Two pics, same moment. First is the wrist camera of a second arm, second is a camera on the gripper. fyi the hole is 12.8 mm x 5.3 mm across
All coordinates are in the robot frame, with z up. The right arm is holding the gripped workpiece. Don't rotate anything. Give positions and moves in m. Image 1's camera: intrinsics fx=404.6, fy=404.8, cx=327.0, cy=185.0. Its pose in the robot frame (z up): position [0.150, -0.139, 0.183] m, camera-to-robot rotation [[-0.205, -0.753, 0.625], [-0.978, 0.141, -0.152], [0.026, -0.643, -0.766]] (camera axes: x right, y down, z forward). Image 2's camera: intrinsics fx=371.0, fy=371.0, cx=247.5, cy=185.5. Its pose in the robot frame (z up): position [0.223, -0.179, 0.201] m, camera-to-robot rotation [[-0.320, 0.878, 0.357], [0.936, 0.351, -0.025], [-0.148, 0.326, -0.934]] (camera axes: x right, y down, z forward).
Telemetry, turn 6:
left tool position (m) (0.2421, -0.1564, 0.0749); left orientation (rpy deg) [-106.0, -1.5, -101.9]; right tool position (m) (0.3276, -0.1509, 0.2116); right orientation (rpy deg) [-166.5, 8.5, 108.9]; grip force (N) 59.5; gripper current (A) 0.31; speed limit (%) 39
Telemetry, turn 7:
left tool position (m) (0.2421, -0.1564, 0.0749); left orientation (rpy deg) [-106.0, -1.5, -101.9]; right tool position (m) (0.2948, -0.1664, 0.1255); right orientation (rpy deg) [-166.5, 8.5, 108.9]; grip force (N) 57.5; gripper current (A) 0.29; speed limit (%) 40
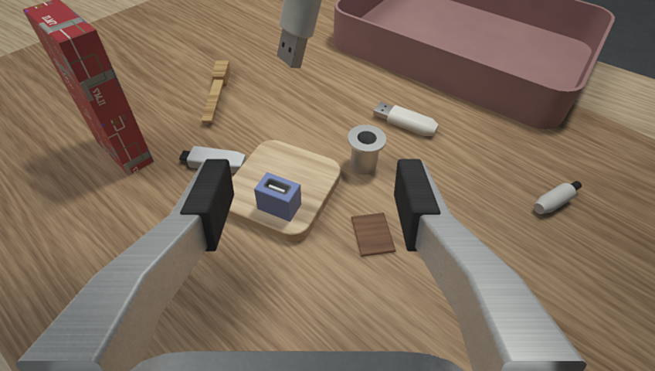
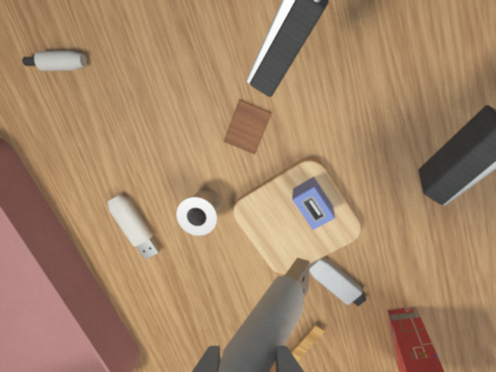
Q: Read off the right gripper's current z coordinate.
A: 0.1255
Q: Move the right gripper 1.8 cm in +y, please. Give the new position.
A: (0.2948, -0.1484, 0.1255)
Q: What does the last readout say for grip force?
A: 57.5 N
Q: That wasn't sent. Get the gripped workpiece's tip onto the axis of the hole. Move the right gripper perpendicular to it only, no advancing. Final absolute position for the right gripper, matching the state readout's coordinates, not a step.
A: (0.3035, -0.1575, 0.1255)
